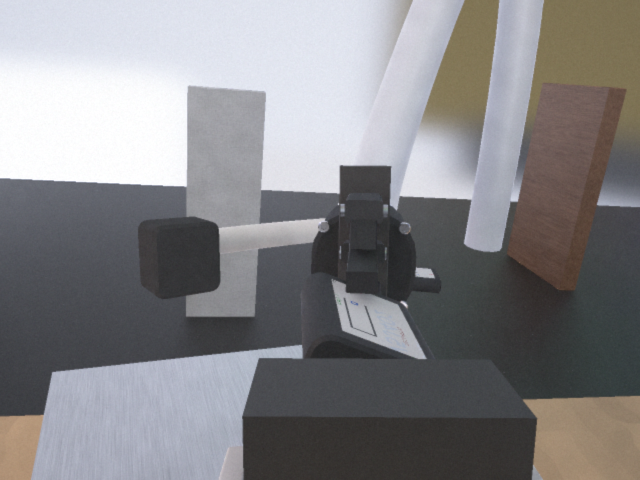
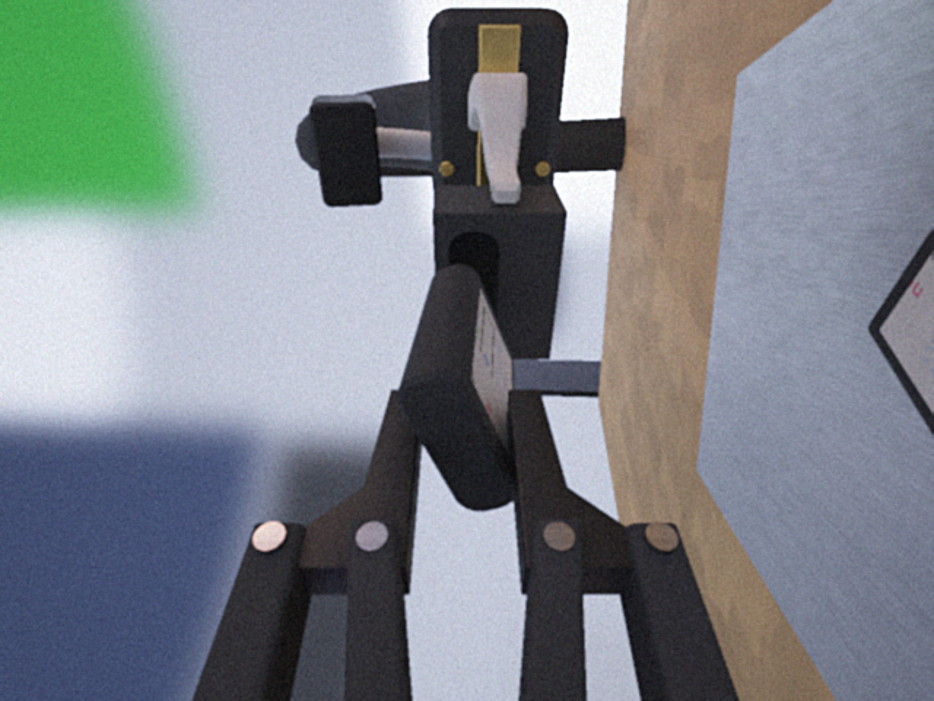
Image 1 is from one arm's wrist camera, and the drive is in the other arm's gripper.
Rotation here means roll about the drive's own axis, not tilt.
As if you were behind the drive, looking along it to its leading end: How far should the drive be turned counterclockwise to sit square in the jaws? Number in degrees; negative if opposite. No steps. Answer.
-22

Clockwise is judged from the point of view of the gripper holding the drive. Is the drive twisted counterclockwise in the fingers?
yes

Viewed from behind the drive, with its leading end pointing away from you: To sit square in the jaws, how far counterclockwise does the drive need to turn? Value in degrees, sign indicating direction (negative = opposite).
-22

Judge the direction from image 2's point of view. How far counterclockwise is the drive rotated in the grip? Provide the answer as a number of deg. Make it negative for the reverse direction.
22
